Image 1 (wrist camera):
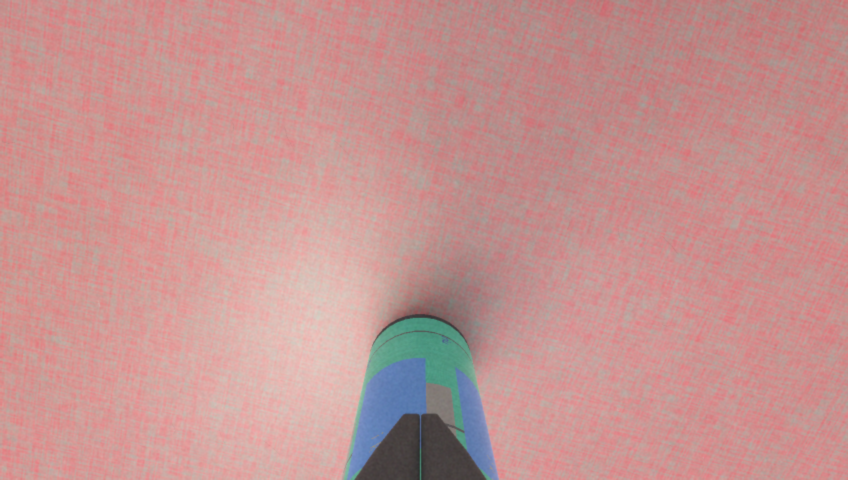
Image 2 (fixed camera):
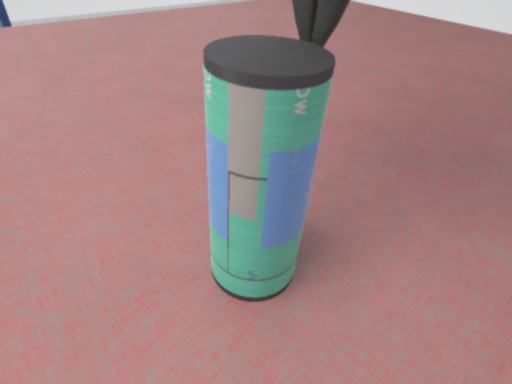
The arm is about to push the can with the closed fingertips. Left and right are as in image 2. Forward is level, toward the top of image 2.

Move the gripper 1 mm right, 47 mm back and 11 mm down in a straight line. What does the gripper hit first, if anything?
The can
